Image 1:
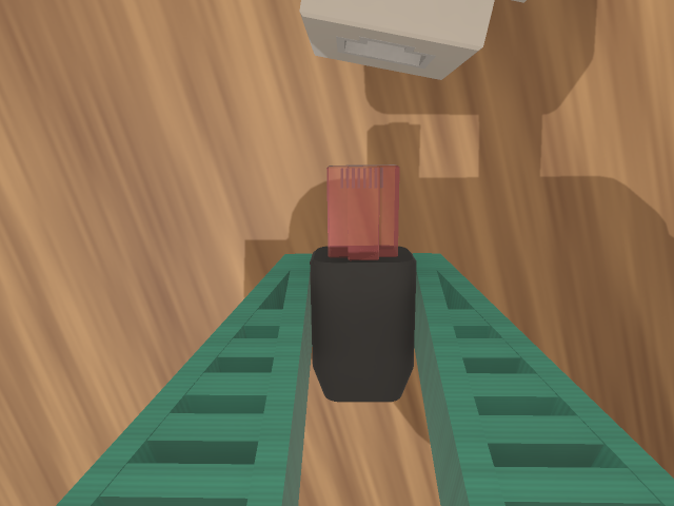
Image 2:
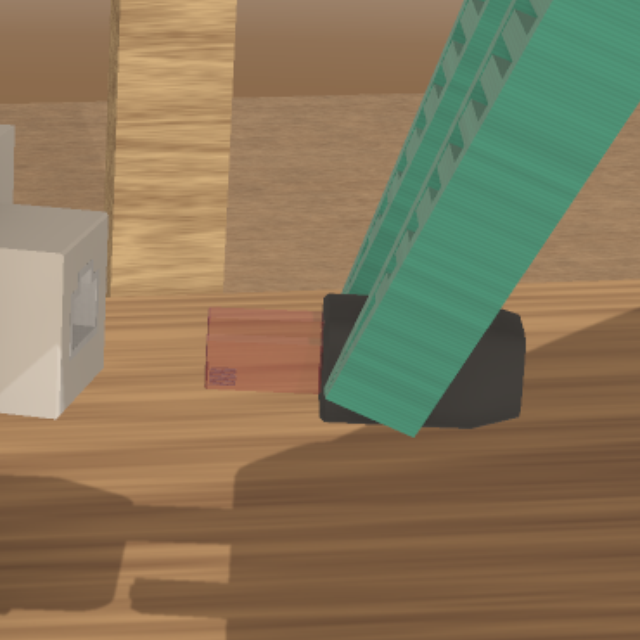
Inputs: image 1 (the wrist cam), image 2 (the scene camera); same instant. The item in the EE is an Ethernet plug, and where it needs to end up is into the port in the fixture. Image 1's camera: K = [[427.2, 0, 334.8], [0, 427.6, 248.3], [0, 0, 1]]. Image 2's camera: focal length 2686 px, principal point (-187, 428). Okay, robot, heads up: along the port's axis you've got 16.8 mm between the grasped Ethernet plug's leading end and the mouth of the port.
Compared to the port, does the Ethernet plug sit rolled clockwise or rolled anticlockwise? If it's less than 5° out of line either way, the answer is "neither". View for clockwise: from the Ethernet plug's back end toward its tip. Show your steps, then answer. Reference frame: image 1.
Across its tip, its midline runs from (327, 165) to (397, 165)
Matched to the port, that would run from (327, 165) to (397, 165)
So it's rolled about 0°
Final answer: neither

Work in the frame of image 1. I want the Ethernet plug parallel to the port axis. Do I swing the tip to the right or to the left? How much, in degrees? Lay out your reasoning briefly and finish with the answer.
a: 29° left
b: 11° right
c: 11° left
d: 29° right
Tip at (362, 165)
30 mm back along its center line: (362, 333)
If it were straight, that would be at (329, 330)
The difference has a component of 32.4 px to the right
At about 5.51 px/mm, that's 32.4 / 5.51 = 5.9 mm
Its back end leans asin(5.9 / 30) = 11° that way, so its tip points to the left
Final answer: b

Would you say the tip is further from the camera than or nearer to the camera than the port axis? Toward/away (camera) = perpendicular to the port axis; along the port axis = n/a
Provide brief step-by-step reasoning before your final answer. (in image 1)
Image 1: tip at (362, 165), port at (383, 53)
Image 2: tip at (206, 352), port at (84, 313)
Let g be the gap along the axis, d the offset away from image 1's camera, and s the offset to the right in image 1
s ≈ 0.1 mm
In image 1 it looks 17.2 mm out along the axis: 0.98 g + 0.22 d = 17.2
In image 2 it looks 3.4 mm across the axis (down is positive): 0.95 d - 0.32 s = 3.4
Solving: g = 16.7 mm, d = 3.6 mm
Final answer: further
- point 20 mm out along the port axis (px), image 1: (357, 186)
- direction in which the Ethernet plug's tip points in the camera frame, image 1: [-0.01, -0.98, -0.21]
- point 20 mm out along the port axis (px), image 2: (231, 328)
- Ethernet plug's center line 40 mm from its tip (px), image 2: (516, 365)
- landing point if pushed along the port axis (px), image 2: (84, 339)
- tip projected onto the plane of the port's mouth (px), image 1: (383, 59)
